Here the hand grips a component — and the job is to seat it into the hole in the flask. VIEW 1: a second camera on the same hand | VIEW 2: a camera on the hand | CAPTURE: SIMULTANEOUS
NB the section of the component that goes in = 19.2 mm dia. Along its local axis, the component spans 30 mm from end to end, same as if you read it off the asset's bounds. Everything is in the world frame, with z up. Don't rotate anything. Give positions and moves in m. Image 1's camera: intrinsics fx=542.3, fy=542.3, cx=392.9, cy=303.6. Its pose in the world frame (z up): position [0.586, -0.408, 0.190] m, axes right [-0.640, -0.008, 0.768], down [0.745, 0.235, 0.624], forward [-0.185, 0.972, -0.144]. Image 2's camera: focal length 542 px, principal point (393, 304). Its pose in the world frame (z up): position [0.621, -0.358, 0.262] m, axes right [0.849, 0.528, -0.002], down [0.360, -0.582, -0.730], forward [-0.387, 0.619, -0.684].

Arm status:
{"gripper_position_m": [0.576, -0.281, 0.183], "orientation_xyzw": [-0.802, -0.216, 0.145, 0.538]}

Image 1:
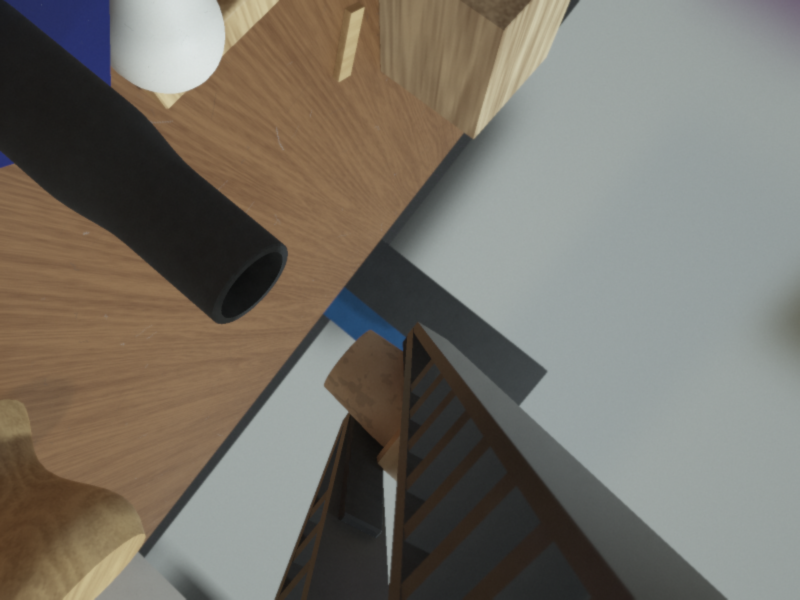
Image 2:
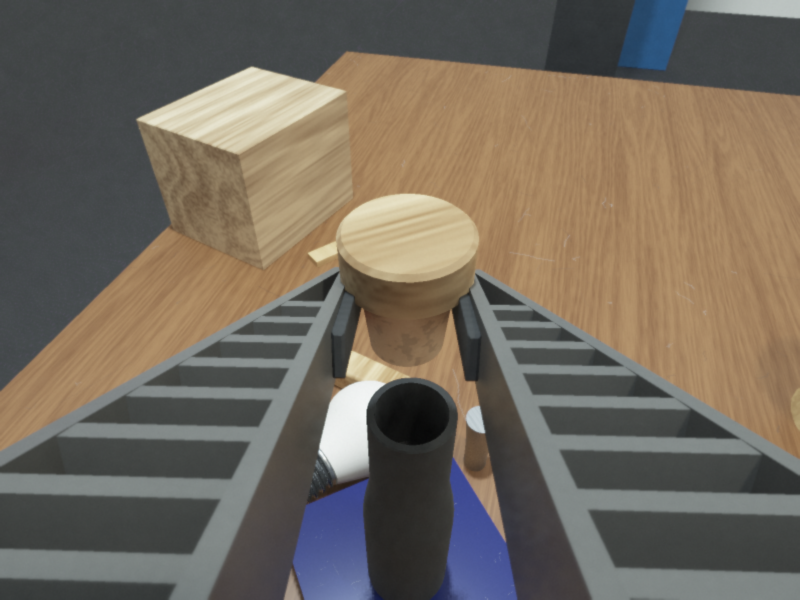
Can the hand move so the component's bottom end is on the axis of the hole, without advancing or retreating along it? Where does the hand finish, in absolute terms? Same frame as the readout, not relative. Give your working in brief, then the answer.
Now at [0.576, -0.281, 0.183]
Move by [0.001, 0.001, 0.000]
x: 0.576 + 0.001 = 0.577
y: -0.281 + 0.001 = -0.280
z: 0.183 + 0.000 = 0.183
Answer: [0.577, -0.280, 0.183]
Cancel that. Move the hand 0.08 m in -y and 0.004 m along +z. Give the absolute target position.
[0.576, -0.361, 0.187]
